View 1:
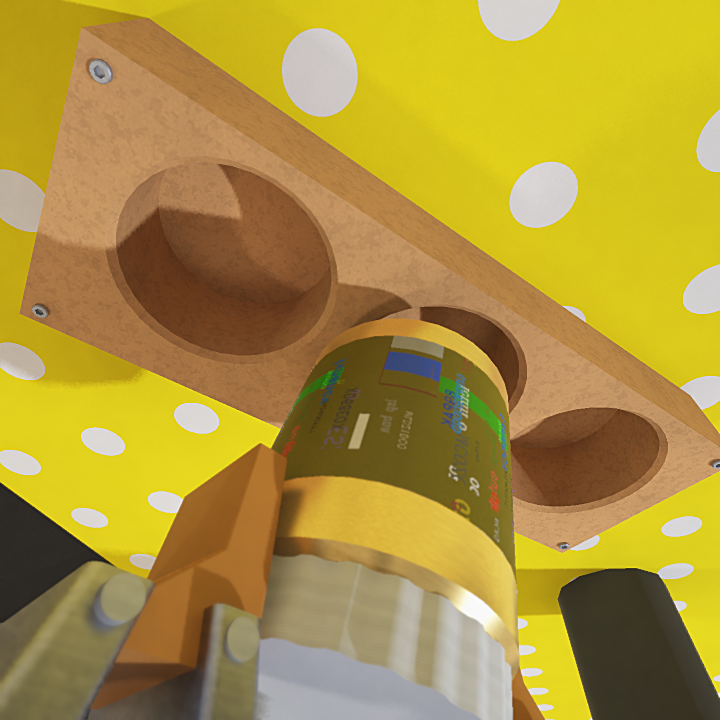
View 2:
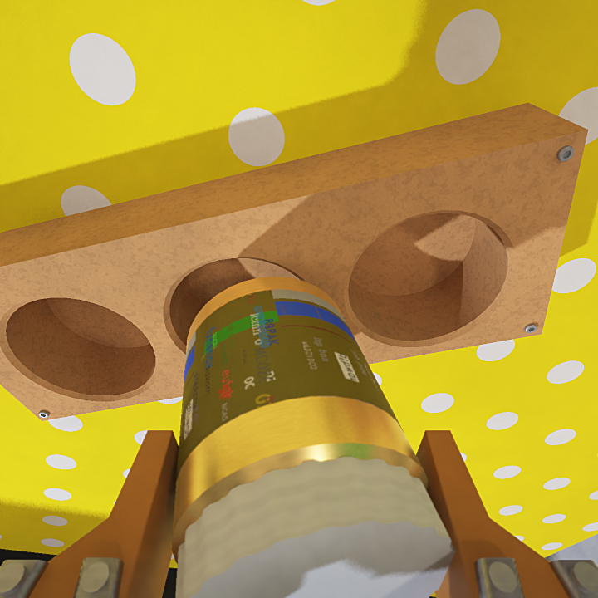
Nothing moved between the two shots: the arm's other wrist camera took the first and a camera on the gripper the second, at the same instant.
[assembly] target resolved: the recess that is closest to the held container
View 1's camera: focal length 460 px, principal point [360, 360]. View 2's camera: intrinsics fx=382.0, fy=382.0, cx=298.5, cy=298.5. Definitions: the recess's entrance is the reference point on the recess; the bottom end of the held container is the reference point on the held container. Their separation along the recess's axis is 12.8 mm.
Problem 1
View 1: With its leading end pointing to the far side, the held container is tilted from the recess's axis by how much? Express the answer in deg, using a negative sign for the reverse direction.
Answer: 5

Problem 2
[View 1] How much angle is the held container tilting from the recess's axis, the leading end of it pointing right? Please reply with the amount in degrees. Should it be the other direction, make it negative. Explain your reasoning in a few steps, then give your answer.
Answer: Leading end at [406, 399]
50 mm back along its center line: [372, 547]
If it were straight, that would be at [417, 559]
The difference has a component of 42.9 px left
At about 4.6 px/mm, that's 42.9 / 4.6 = 9.3 mm
Its rear end leans asin(9.3 / 50) = 11° that way, so its leading end points right
Answer: 11

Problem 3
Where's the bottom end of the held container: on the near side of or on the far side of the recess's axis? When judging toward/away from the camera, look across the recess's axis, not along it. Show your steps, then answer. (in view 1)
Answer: View 1: leading end at [406, 399], recess at [427, 386]
View 2: leading end at [268, 343], recess at [244, 323]
Let g be the gap along the axis, d the offset away from view 1's camera, and s the offset to the right in view 1
s ≈ -7.1 mm
In view 1 it looks 3.2 mm out along the axis: 0.68 g + 0.73 d + 0.03 s = 3.2
In view 2 it looks 6.1 mm out along the axis: 0.68 g - 0.3 d + 0.67 s = 6.1
Solving: g = 12.8 mm, d = -7.2 mm
Answer: near side
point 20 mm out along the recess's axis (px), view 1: [433, 431]
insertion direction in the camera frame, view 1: [0.03, -0.63, 0.78]
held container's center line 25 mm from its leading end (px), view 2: [278, 391]
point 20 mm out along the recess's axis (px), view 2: [240, 361]
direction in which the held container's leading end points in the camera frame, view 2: [-0.20, -0.52, 0.83]
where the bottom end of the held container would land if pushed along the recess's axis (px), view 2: [269, 320]
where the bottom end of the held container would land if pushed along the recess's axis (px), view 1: [404, 371]

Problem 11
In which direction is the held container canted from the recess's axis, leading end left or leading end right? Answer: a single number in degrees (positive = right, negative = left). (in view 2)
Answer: -9

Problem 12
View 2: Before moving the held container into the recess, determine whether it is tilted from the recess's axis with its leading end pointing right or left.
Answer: left
